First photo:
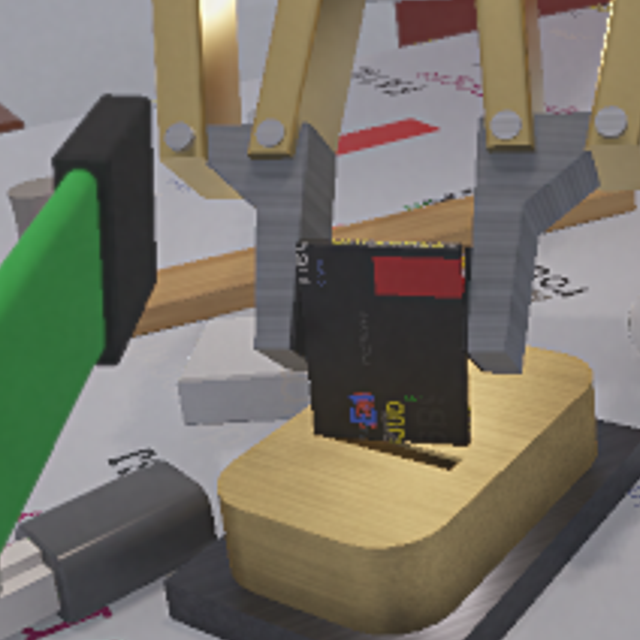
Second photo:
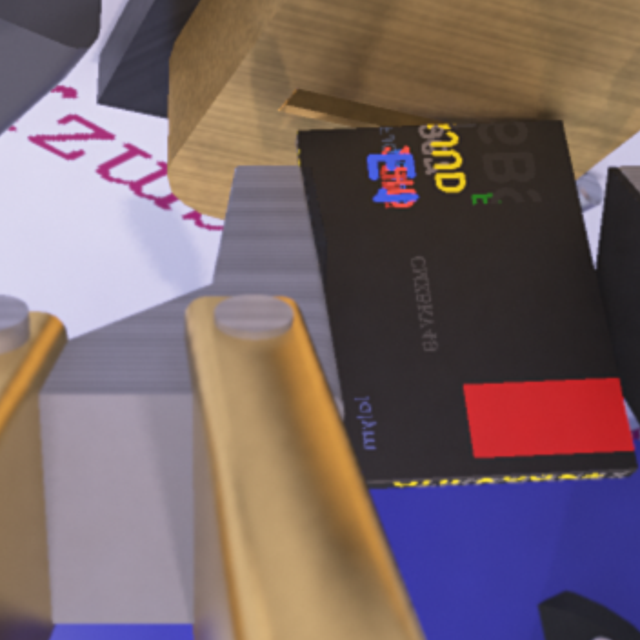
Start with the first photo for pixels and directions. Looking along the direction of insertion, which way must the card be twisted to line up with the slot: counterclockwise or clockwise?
clockwise

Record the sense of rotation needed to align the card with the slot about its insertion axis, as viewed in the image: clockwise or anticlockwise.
clockwise

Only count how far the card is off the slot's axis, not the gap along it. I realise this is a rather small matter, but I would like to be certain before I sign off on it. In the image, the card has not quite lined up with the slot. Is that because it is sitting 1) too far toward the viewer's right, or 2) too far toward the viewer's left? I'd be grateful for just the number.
1

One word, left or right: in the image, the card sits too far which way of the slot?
right

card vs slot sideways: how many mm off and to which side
1.2 mm, right

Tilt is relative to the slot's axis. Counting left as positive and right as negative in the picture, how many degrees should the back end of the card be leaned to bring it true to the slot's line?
2°

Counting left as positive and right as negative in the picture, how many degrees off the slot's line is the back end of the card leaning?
-2°

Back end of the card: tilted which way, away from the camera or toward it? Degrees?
Toward the camera, 2°

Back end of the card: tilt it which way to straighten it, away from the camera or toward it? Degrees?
Away from the camera, 2°
